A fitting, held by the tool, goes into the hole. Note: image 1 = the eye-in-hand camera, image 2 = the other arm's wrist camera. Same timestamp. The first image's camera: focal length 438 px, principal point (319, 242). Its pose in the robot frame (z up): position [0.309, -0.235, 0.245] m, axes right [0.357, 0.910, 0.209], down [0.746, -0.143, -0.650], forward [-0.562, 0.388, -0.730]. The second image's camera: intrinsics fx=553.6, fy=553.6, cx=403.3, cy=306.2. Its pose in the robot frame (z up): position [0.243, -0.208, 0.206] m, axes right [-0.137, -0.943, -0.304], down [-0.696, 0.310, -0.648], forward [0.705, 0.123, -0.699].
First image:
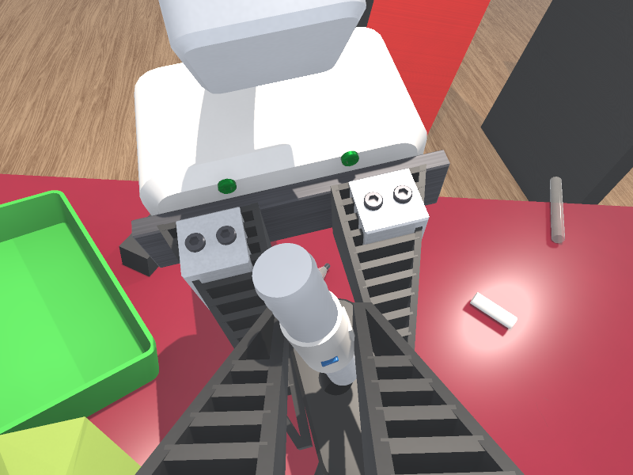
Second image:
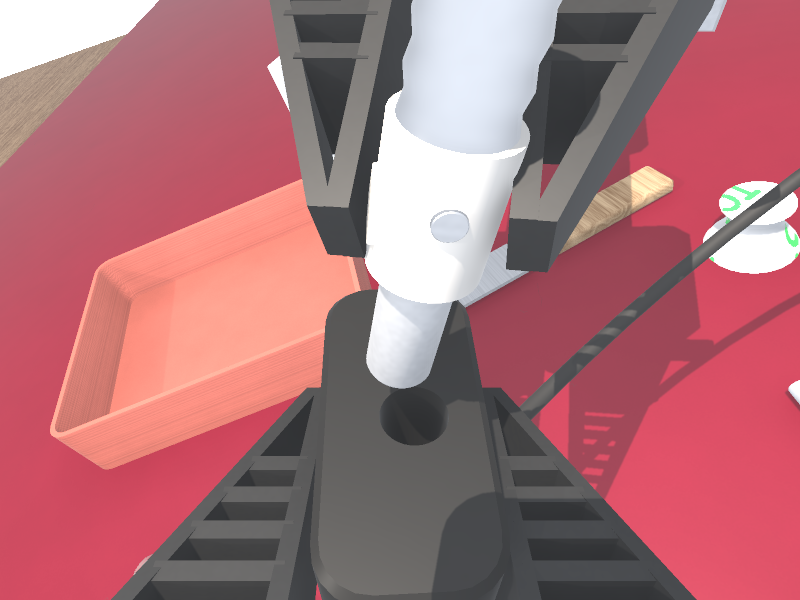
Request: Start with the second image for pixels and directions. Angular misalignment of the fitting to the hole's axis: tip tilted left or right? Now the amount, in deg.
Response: Left, 9°

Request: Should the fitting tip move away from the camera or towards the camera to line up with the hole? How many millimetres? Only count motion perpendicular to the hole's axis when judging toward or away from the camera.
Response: Towards, 1 mm

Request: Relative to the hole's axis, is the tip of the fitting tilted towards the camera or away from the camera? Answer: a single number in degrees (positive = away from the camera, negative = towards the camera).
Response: 1

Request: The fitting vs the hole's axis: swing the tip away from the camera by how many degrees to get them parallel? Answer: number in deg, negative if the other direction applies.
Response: -1

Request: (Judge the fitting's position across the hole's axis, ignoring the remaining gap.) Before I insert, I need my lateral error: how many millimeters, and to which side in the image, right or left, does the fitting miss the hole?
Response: 2 mm, left

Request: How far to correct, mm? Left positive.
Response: -2 mm
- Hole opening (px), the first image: (335, 377)
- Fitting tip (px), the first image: (343, 369)
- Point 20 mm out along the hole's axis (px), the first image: (329, 342)
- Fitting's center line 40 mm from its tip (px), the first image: (285, 276)
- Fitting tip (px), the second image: (398, 362)
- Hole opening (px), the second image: (414, 415)
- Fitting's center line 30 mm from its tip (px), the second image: (468, 79)
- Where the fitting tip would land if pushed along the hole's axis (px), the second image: (398, 405)
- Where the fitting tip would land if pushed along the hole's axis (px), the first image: (344, 381)

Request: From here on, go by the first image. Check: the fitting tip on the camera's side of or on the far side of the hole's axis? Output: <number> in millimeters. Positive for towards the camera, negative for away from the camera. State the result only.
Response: 1

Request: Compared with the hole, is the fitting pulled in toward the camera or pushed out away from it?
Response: Pulled in
